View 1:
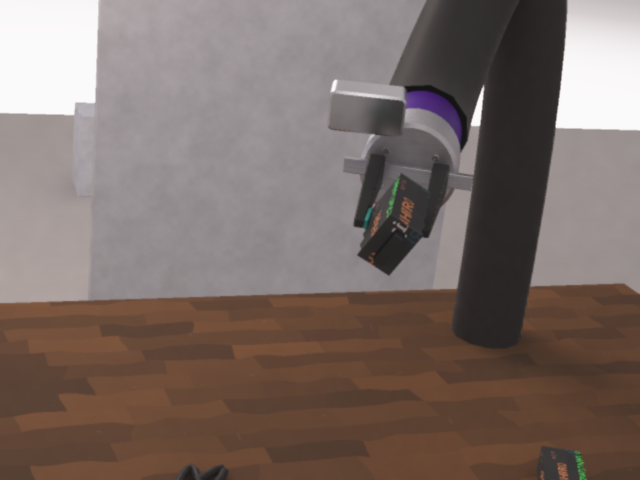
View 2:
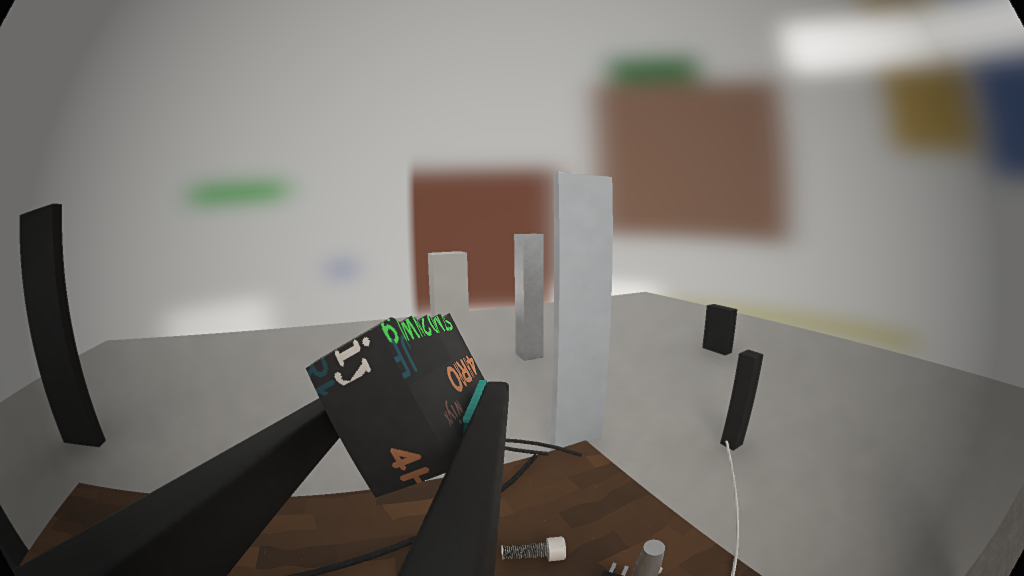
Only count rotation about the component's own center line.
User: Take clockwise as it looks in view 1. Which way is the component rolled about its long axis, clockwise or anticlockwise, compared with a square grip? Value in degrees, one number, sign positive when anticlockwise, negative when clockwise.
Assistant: -28.2
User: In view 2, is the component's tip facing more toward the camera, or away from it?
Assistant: Away
